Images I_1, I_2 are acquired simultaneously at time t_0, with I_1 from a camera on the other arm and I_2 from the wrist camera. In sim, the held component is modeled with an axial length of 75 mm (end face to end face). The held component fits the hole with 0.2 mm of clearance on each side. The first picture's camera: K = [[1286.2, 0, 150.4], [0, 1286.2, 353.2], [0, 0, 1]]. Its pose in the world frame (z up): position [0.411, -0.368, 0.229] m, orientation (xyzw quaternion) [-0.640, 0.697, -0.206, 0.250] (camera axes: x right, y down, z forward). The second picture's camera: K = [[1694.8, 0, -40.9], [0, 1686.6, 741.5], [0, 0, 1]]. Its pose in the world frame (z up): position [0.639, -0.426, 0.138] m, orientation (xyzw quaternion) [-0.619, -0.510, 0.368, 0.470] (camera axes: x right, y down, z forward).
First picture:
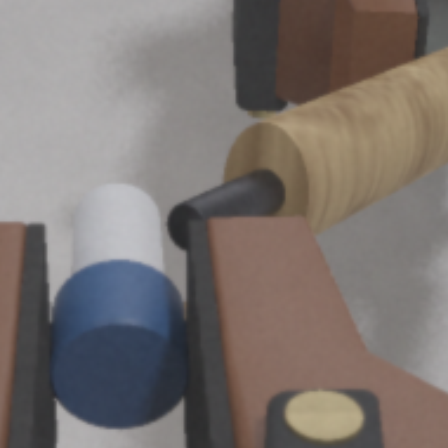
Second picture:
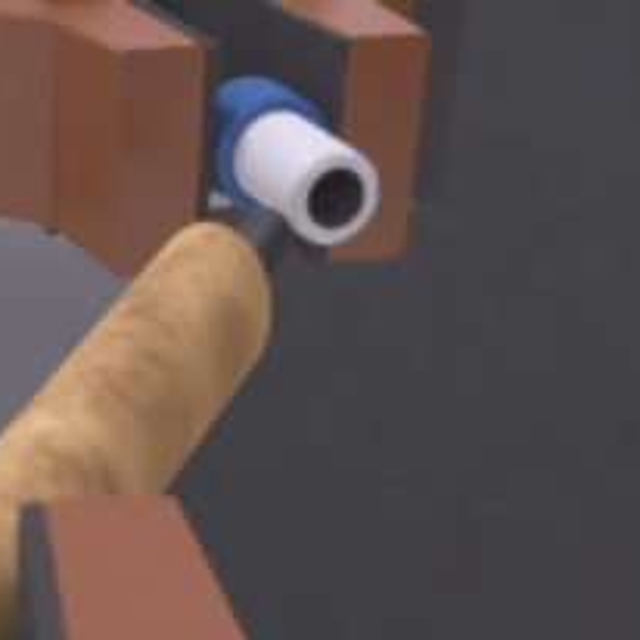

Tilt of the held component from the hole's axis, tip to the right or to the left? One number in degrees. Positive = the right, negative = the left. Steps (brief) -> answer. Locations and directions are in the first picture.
Tip at (186, 228)
50 mm back along its center line: (417, 119)
If it were straight, that would be at (165, 21)
The difference has a component of 242.5 px to the right
At about 8.01 px/mm, that's 242.5 / 8.01 = 30.3 mm
Its tail end leans asin(30.3 / 50) = 37° that way, so its tip points to the left
Answer: -37
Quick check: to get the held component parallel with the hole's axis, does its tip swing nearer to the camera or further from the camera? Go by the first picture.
Further
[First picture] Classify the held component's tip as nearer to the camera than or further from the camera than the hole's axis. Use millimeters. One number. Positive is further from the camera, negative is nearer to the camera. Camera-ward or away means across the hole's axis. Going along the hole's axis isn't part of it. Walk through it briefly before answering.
The first picture: tip at (186, 228), hole at (116, 219)
The second picture: tip at (267, 233), hole at (335, 198)
Let g be the gap along the axis, d the offset away from the first picture's camera, and s the offset to the right in the first picture
s ≈ 6.6 mm
In the first picture it looks -1.0 mm out along the axis: 0.51 g - 0.86 d + 0.05 s = -1.0
In the second picture it looks -3.1 mm out along the axis: 0.46 g + 0.45 d - 0.76 s = -3.1
Solving: g = 1.7 mm, d = 2.5 mm
Answer: 2.5
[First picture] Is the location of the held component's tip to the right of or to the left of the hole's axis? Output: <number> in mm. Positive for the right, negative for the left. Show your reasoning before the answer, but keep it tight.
Tip at (186, 228), hole at (116, 219)
Gap along the axis ≈ 1.6 mm
Pushed straight in, it lands at (187, 237)
Its miss has a component of 70.0 px to the right
Scale that way ≈ 10.68 px/mm
Offset = 70.0 / 10.68 = 6.6 mm
Answer: 6.6
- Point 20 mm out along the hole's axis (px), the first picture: (114, 121)
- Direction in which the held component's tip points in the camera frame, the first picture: [-0.59, 0.34, -0.73]
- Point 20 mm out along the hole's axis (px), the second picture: (433, 266)
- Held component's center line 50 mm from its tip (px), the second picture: (20, 548)
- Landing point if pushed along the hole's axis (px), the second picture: (261, 228)
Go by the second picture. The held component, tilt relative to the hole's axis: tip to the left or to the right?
Right
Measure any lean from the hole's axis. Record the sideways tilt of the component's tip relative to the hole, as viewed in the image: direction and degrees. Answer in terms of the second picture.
Right, 38°
